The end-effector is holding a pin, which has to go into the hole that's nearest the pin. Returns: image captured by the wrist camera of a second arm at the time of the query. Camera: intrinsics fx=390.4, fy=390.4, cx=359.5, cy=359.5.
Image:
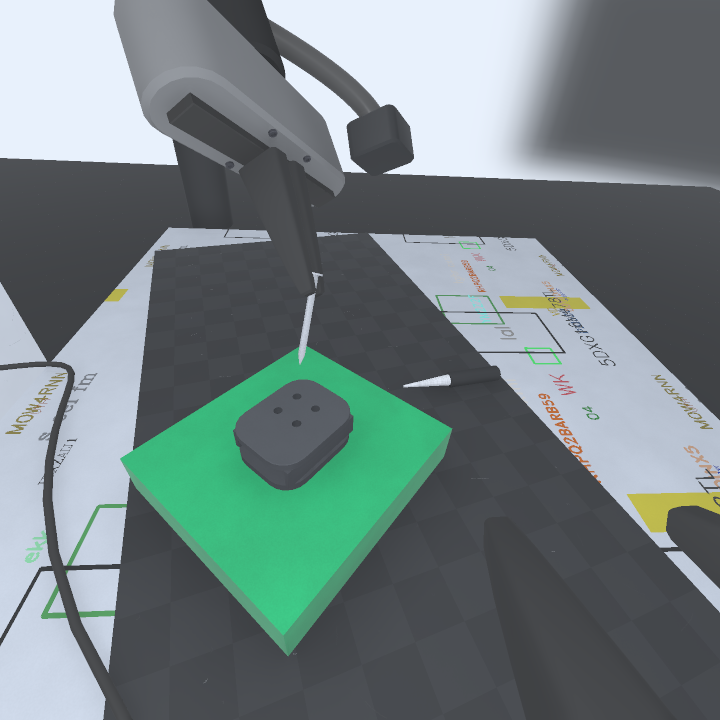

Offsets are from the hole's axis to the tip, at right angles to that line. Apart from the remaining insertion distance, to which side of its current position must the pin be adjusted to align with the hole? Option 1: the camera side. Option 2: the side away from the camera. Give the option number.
1
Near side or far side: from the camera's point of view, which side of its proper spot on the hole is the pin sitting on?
Far side
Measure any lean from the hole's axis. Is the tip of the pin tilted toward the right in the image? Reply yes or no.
no
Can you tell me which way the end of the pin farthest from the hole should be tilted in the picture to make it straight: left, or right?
Left
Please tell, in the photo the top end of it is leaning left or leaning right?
right
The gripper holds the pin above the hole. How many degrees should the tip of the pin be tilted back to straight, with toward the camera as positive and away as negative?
-29°
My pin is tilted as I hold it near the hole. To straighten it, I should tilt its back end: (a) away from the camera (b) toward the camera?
b
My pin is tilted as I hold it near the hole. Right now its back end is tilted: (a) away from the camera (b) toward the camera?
a
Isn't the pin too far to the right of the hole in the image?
Yes
